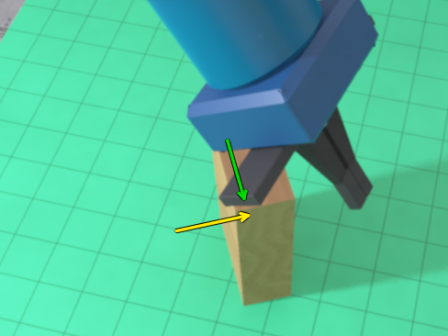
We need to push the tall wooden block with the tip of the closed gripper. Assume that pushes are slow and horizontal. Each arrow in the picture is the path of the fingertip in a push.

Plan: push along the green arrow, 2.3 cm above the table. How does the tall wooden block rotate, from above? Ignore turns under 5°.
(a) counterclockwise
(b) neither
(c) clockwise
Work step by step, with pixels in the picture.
The push goes from [227, 140] to [244, 198].
In the picture, it goes mostly down.
The center of mass is at [252, 209]. Projected to the push's height, it's at [253, 235].
The push's line passes through the center of mass.
Pushing down, through the center of mass, slides it with almost no turn.
Answer: b
